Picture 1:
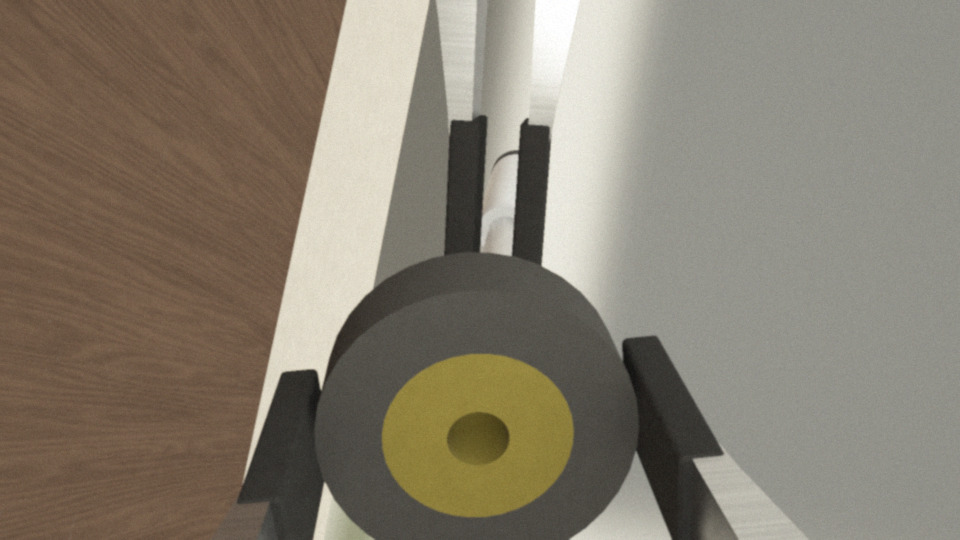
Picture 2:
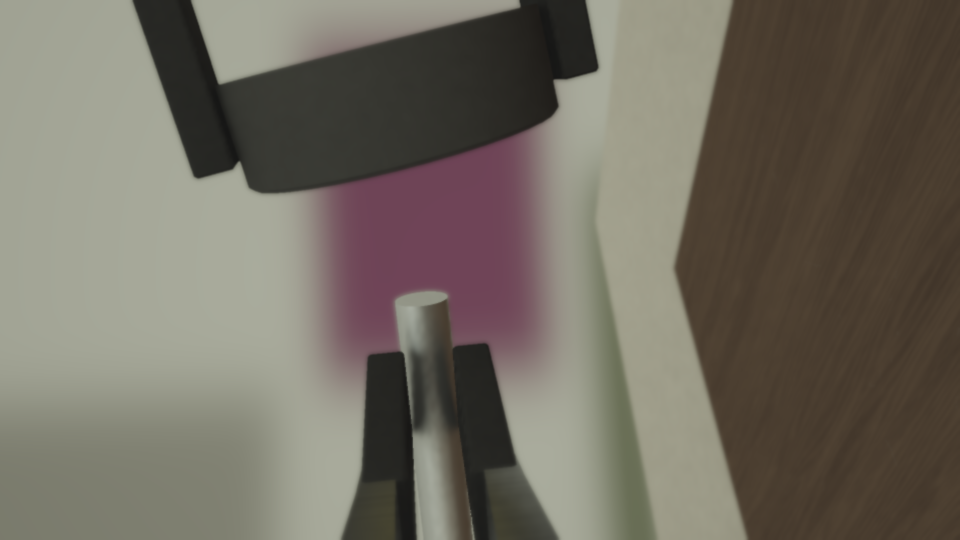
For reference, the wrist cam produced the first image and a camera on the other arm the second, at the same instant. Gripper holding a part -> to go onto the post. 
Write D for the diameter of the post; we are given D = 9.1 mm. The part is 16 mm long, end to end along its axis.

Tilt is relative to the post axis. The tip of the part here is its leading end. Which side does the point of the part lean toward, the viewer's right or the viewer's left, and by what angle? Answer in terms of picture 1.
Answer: The viewer's left, 9°
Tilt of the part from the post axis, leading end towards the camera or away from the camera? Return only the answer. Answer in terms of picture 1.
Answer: away
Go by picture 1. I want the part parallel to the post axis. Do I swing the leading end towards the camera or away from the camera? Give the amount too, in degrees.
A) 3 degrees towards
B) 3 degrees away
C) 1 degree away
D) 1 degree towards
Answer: A
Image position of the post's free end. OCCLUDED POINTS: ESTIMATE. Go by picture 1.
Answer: x=487, y=321
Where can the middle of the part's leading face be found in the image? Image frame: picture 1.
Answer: x=473, y=386
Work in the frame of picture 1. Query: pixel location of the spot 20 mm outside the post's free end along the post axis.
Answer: x=477, y=371
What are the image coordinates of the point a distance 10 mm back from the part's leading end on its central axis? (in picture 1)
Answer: x=476, y=416
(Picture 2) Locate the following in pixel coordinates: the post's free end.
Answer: x=421, y=298
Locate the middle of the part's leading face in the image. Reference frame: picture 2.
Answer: x=405, y=147
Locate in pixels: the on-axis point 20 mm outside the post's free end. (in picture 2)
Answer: x=408, y=180
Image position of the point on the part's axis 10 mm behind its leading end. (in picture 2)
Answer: x=388, y=85
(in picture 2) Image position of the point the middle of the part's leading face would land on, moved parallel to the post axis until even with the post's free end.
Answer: x=422, y=298
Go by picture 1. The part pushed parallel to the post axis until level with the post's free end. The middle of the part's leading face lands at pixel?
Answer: x=486, y=320
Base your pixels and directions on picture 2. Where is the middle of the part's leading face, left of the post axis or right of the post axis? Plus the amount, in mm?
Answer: 0 mm
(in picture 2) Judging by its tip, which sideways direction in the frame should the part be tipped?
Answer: Left
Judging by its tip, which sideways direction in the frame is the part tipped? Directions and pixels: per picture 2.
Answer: Right
